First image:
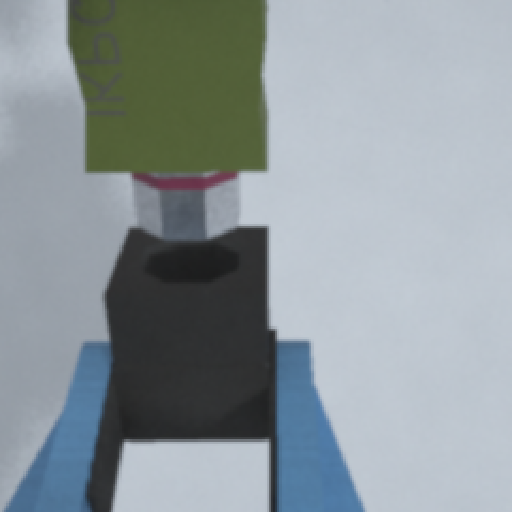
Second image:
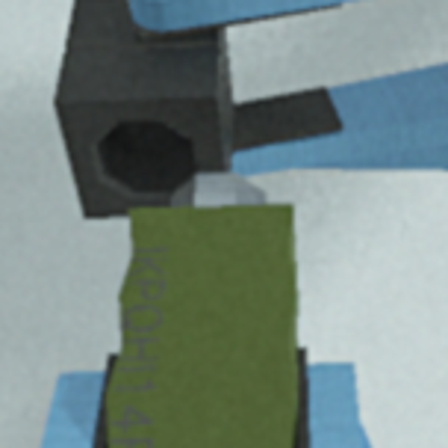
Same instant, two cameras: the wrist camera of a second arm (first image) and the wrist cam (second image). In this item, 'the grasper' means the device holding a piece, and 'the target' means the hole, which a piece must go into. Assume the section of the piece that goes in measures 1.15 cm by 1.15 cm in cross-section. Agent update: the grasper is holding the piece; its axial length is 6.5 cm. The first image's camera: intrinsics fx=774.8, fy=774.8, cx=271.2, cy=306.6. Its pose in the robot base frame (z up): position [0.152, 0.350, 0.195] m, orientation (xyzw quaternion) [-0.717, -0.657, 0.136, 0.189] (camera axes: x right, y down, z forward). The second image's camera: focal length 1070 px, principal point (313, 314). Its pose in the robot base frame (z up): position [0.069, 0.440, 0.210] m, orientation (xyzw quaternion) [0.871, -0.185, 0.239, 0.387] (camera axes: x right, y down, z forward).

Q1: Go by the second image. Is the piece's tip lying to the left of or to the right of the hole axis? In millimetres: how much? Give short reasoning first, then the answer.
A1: Leading end at (221, 206), hole at (146, 161)
Gap along the axis ≈ 10.0 mm
Pushed straight in, it lands at (223, 151)
Its miss has a component of 75.8 px to the right
Scale that way ≈ 7.82 px/mm
Offset = 75.8 / 7.82 = 9.7 mm
Answer: 9.7 mm right

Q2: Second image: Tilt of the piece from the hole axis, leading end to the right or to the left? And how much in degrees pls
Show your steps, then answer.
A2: Leading end at (221, 206)
30 mm back along its center line: (212, 409)
If it were straight, that would be at (212, 409)
The difference has a component of 0.5 px to the left
At about 9.6 px/mm, that's 0.5 / 9.6 = 0.1 mm
Its rear end leans asin(0.1 / 30) = 0° that way
Answer: 0°

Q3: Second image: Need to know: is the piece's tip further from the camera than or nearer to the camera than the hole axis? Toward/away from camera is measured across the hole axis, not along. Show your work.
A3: The second image: leading end at (221, 206), hole at (146, 161)
The first image: leading end at (189, 219), hole at (192, 257)
Let g be the gap along the axis, d the offset away from the second image's camera, and s the offset to the right in the second image
s ≈ 9.7 mm
In the second image it looks 4.3 mm out along the axis: 0.67 g + 0.74 d - 0.04 s = 4.3
In the first image it looks 0.0 mm across the axis (right is positive): -0.96 d - 0.29 s = 0.0
Solving: g = 10.2 mm, d = -2.9 mm
Answer: Nearer
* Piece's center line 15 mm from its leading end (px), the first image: (181, 89)
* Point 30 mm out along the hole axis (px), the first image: (176, 21)
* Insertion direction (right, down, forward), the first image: [0.01, 0.86, 0.51]
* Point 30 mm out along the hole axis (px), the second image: (126, 344)
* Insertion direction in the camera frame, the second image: [-0.03, -0.77, 0.64]
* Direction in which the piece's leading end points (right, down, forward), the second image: [-0.03, -0.76, 0.64]
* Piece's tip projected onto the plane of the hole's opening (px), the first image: (195, 294)

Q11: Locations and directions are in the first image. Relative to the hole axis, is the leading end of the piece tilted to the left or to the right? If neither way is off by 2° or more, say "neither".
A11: neither

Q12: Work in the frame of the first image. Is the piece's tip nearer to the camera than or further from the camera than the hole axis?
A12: Nearer

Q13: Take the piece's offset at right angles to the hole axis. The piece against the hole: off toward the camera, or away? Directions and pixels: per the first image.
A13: toward the camera
